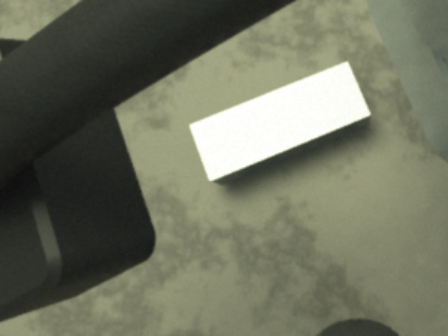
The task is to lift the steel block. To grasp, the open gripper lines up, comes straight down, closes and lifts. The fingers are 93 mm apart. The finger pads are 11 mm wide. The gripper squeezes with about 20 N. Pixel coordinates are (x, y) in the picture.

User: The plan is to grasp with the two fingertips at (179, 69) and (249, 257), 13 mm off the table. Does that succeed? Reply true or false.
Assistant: true
